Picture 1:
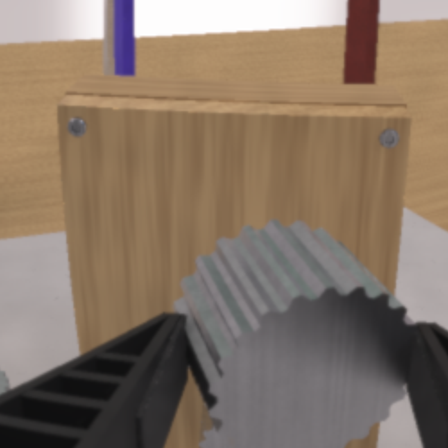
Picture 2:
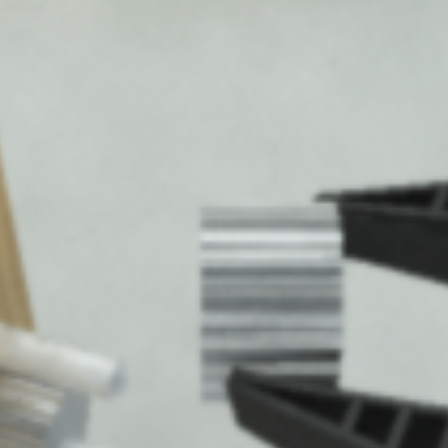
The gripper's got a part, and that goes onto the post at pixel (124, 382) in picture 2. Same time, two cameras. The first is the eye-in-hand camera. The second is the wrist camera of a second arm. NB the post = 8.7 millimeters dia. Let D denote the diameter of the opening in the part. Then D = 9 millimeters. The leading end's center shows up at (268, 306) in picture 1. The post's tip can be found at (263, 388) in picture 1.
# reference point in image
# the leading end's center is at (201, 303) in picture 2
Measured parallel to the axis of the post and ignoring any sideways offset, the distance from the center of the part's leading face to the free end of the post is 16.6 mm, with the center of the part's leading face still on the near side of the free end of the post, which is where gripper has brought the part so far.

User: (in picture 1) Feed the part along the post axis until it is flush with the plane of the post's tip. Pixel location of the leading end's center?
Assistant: (268, 262)
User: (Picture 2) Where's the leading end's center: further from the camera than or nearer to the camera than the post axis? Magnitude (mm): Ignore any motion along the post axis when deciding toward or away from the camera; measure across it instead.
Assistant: 28.2 mm nearer
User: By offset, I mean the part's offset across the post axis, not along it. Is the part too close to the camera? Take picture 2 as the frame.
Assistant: Yes.
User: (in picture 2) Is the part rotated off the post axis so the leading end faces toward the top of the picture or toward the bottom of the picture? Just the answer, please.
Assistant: Down
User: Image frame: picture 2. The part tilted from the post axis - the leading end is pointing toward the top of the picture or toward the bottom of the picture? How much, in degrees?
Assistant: 16° down
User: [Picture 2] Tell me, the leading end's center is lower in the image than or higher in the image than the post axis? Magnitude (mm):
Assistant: 18.2 mm higher
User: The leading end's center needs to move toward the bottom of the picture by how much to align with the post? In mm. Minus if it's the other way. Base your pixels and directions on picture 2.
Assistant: 18.2
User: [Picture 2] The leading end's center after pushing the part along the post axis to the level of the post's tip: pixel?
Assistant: (114, 279)
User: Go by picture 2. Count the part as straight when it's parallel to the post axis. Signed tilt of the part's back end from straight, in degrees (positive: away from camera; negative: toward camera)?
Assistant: +11°
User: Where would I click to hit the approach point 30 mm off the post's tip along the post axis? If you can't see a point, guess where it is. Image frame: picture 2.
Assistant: (266, 424)
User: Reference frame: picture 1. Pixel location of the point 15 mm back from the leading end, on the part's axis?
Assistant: (299, 352)
